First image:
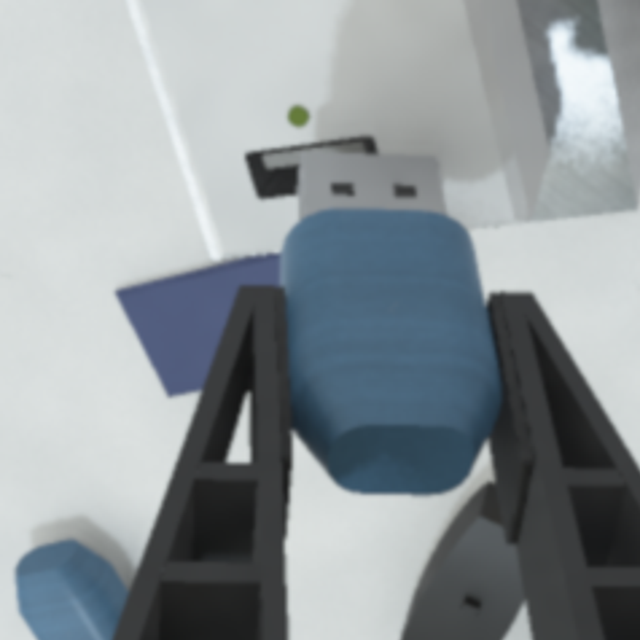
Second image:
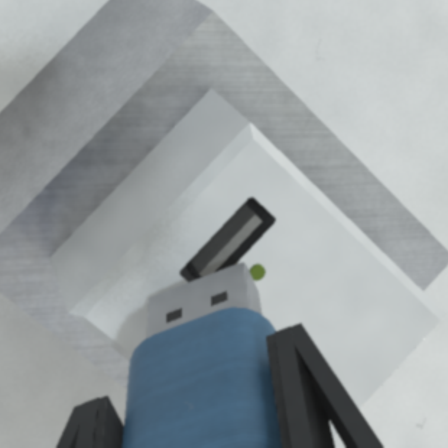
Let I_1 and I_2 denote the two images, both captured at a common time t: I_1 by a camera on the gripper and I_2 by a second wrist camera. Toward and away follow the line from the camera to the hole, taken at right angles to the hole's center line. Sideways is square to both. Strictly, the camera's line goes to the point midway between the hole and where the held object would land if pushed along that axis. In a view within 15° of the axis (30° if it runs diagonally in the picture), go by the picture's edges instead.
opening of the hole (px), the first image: (314, 168)
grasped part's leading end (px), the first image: (367, 173)
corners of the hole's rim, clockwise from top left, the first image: (242, 152), (373, 134), (386, 184), (257, 200)
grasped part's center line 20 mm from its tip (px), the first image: (384, 318)
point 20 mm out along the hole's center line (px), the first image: (255, 282)
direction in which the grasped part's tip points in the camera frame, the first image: [-0.05, -0.62, 0.79]
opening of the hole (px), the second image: (228, 246)
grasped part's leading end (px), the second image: (203, 294)
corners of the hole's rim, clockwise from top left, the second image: (251, 194), (277, 219), (205, 296), (177, 273)
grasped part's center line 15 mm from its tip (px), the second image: (207, 379)
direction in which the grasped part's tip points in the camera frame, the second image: [0.02, -0.26, 0.97]
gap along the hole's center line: 0.29 cm
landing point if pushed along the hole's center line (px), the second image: (195, 282)
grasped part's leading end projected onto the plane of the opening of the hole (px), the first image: (374, 158)
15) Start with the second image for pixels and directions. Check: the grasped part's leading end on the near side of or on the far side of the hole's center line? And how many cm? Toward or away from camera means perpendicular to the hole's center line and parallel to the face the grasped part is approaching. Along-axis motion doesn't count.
0.13 cm to the far side
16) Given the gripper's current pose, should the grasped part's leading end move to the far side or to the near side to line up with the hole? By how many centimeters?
0.13 cm to the near side
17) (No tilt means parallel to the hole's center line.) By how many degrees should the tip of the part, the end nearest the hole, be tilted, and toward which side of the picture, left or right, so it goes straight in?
16° to the left
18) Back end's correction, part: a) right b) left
a
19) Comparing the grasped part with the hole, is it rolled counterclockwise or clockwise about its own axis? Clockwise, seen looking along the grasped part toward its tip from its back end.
clockwise
